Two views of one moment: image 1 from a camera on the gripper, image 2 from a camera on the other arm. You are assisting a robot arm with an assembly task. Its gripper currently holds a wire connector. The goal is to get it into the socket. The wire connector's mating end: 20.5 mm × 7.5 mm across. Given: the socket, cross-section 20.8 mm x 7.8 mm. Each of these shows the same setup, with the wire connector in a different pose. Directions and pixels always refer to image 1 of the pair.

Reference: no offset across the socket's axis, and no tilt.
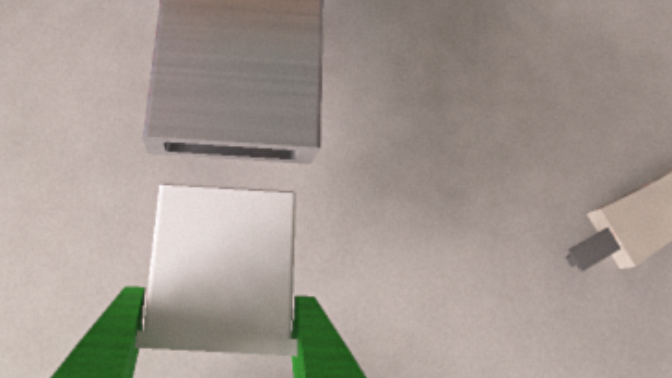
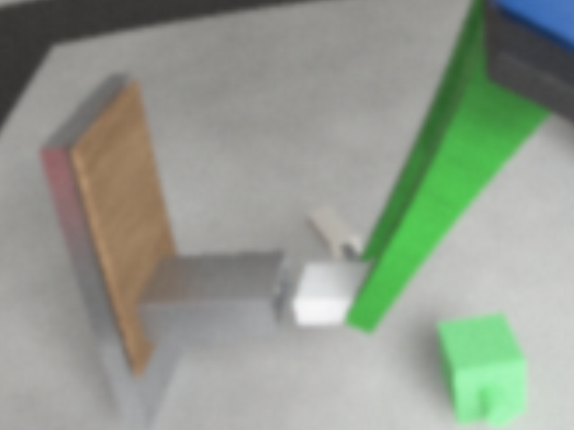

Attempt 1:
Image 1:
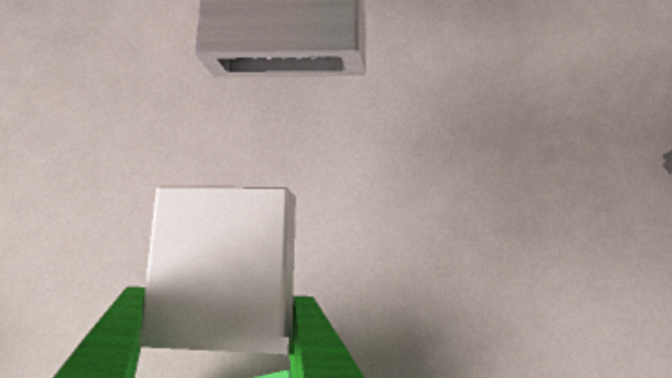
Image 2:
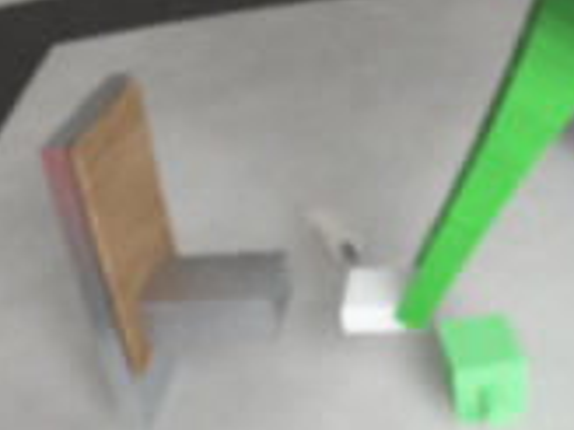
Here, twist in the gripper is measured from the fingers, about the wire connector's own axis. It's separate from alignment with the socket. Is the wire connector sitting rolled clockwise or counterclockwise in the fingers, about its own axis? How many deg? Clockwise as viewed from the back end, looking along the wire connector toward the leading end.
Counterclockwise, 15°
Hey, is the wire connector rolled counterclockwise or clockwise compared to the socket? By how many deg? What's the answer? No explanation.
0°
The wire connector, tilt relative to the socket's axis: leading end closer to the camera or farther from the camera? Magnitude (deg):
0°
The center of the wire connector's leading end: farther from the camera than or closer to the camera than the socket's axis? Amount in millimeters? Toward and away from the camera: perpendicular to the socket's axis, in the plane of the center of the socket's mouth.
Closer, 0.4 mm
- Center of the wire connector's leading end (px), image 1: [227, 190]
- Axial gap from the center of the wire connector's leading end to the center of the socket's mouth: 20.3 mm

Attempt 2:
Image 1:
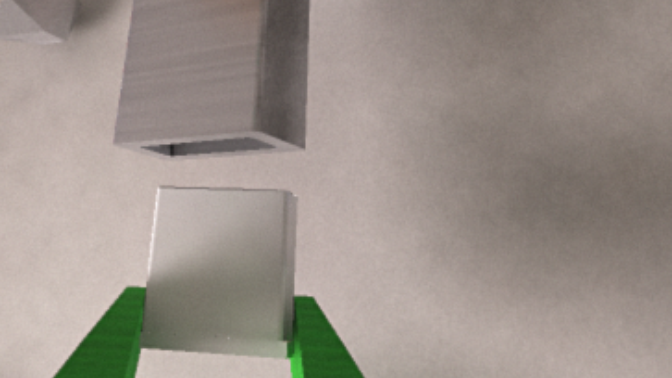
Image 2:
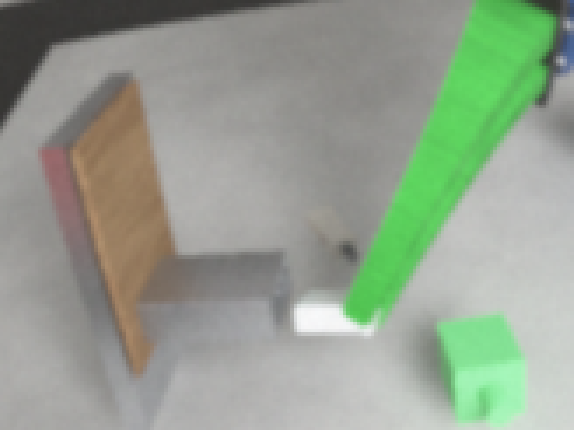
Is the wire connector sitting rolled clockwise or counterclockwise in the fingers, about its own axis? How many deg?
Counterclockwise, 17°
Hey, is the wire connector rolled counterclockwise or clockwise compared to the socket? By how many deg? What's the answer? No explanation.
Clockwise, 19°
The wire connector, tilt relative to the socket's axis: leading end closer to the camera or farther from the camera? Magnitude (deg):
Closer, 1°
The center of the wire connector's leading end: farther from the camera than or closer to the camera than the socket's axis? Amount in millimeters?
Farther, 4.7 mm
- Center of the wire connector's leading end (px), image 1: [228, 191]
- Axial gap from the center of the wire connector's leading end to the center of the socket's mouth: 5.3 mm

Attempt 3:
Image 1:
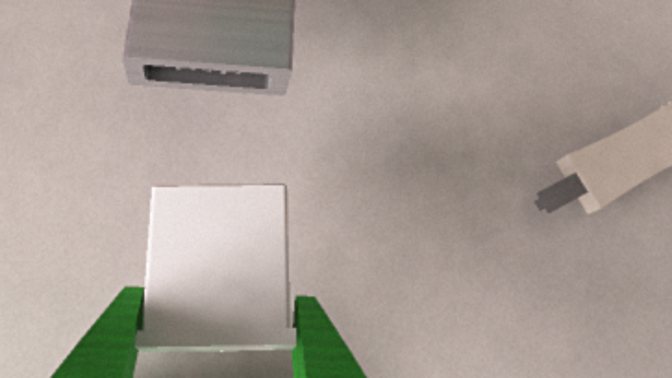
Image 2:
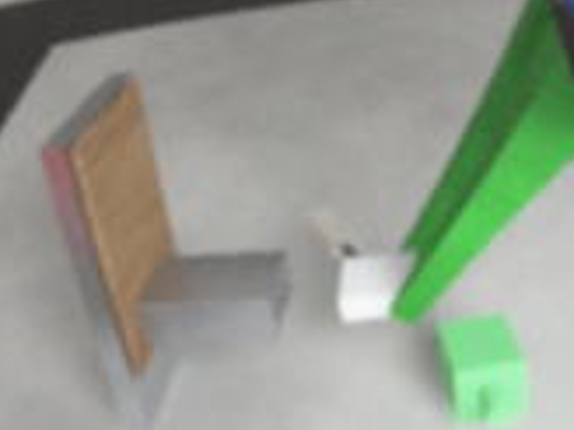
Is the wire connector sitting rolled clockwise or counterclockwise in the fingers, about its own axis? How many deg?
Counterclockwise, 4°
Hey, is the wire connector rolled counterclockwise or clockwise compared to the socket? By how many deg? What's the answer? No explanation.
Counterclockwise, 4°
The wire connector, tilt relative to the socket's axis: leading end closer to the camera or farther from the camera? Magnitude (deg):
Farther, 2°
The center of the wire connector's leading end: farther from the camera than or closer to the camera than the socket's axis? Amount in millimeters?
Farther, 1.8 mm
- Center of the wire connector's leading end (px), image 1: [220, 190]
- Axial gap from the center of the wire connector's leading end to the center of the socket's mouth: 17.0 mm

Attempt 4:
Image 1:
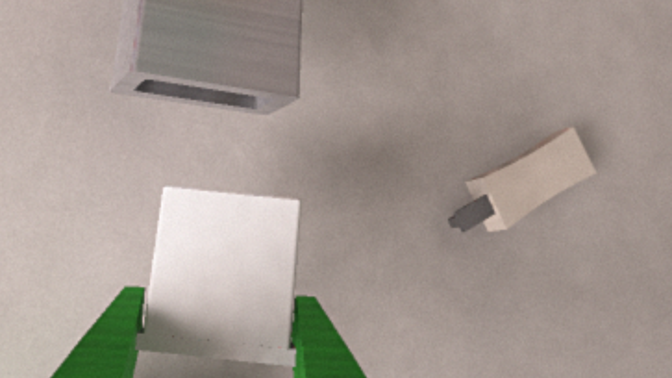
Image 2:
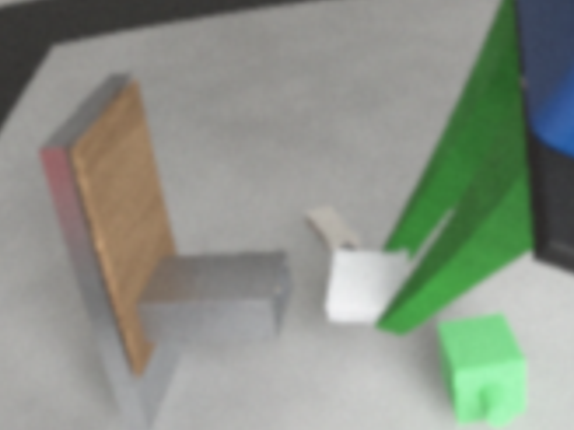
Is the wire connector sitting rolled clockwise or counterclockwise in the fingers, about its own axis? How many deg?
Counterclockwise, 3°
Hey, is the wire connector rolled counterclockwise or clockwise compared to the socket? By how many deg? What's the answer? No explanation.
Counterclockwise, 21°
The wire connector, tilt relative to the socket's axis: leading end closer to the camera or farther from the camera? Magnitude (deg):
Closer, 6°
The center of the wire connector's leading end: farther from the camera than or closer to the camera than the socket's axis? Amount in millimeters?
Farther, 3.7 mm
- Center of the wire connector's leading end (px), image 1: [233, 192]
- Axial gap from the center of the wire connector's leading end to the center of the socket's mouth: 13.4 mm
